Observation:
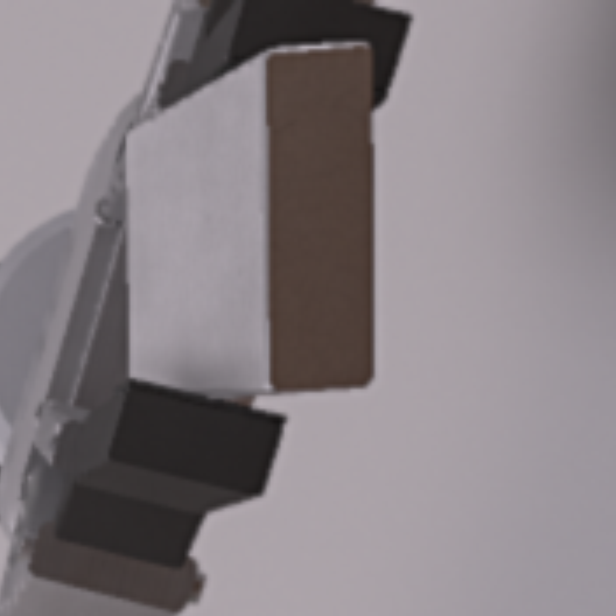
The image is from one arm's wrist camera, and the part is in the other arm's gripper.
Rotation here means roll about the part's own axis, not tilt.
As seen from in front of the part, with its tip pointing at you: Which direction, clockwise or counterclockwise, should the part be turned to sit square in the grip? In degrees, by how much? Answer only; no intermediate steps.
Clockwise, 18°
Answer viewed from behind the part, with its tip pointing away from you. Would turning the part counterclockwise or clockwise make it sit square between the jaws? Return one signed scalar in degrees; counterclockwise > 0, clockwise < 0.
18
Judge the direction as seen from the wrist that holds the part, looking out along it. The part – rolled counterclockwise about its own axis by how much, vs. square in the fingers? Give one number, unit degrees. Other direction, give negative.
-18
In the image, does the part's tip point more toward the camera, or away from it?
Toward
